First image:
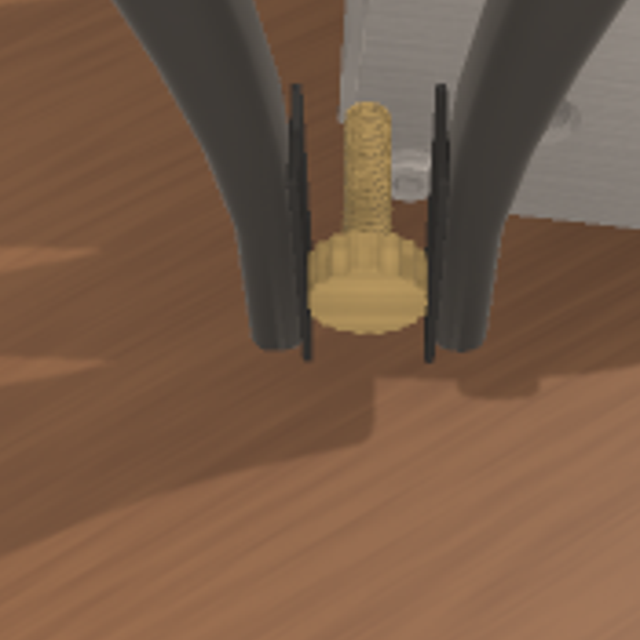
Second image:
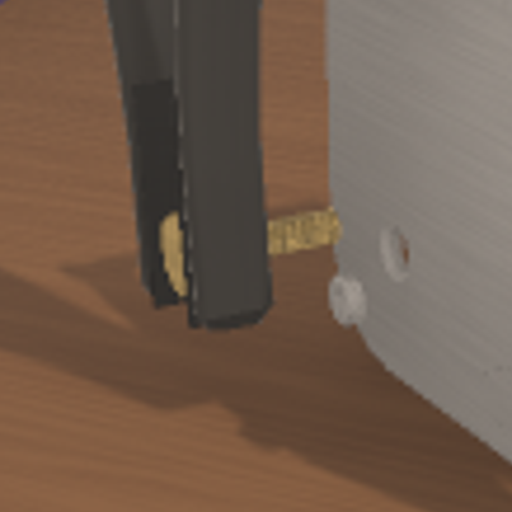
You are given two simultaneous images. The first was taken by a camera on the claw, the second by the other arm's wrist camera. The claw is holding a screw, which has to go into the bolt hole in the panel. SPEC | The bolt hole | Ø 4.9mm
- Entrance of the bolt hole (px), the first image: (542,120)
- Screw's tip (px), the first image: (367,115)
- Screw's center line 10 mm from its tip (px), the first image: (367,210)
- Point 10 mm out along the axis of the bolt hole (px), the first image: (546,214)
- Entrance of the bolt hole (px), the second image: (394,251)
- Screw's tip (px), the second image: (333,225)
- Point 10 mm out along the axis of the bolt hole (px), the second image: (309,267)
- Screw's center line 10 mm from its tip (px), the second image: (253,241)
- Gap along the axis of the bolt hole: 0.2 mm
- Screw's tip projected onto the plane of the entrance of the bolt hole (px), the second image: (335,225)
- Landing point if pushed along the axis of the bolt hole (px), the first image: (367,113)
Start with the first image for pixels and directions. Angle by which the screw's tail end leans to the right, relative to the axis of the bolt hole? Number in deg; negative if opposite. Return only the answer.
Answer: 2
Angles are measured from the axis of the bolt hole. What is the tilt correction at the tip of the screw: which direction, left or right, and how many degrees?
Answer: Right, 2°
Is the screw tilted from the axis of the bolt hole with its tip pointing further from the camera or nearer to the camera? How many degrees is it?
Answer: Nearer, 1 degree
